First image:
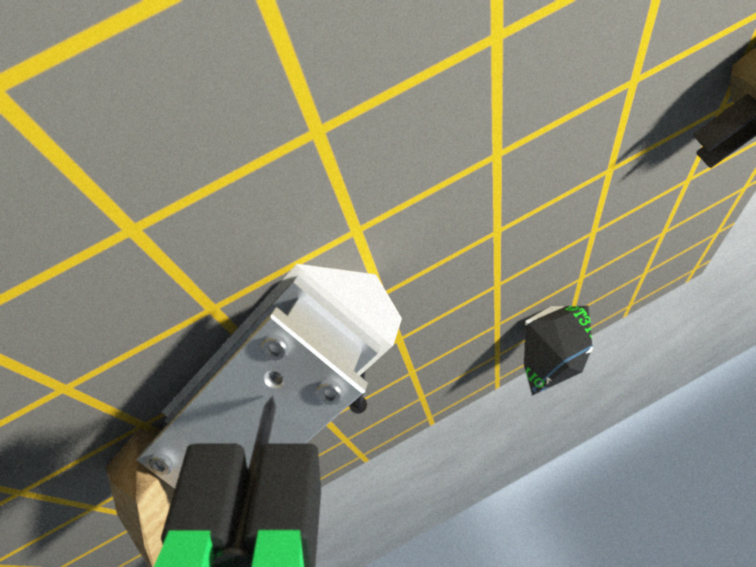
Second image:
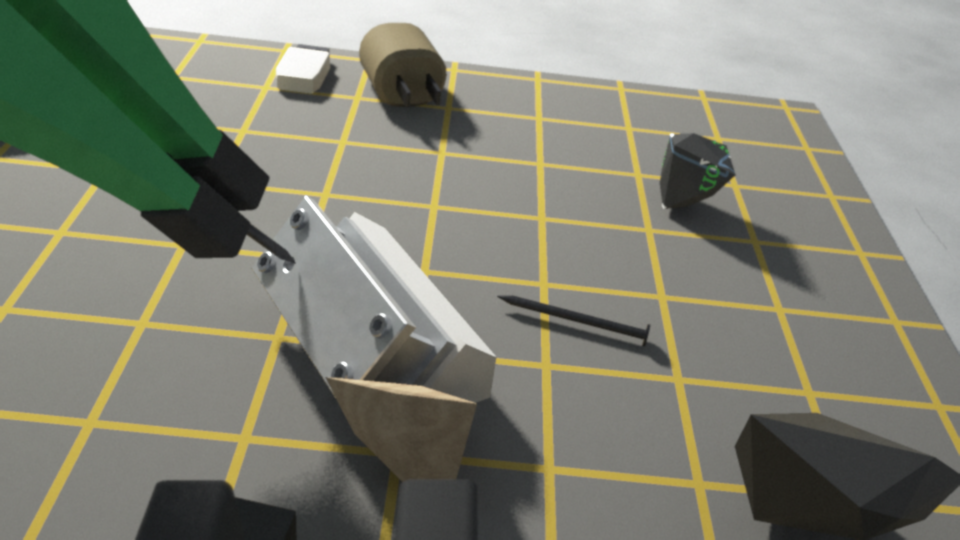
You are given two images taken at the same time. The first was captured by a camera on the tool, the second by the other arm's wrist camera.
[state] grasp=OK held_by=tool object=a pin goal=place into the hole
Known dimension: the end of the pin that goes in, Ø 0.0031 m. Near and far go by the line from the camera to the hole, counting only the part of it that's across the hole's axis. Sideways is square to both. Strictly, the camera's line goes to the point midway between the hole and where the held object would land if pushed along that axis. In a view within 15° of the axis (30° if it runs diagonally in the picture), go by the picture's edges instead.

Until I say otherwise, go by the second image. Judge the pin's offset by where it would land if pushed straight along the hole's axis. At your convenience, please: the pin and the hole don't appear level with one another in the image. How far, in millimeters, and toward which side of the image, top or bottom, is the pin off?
Toward the top, 1.1 mm
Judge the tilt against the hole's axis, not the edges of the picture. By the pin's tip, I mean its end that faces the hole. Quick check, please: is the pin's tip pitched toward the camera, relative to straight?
Yes
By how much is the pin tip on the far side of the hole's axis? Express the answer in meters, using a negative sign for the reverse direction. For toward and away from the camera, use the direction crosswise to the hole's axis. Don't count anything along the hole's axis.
-0.0038
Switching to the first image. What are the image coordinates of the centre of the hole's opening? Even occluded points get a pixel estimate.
[274, 379]
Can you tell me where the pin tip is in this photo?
[272, 396]
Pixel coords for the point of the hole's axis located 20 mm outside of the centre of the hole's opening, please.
[242, 435]
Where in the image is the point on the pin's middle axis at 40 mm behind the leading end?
[241, 532]
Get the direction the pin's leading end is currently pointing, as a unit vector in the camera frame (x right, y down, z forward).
[0.00, -0.45, 0.89]
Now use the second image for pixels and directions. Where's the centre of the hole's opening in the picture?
[288, 264]
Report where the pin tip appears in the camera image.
[295, 263]
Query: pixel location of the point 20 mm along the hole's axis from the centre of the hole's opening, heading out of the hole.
[232, 239]
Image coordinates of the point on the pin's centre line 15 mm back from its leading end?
[256, 234]
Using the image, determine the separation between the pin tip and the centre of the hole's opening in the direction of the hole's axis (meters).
0.0011 m
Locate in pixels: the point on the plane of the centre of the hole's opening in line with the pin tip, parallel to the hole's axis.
[298, 264]
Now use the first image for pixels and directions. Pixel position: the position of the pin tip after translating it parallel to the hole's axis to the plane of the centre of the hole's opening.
[274, 393]
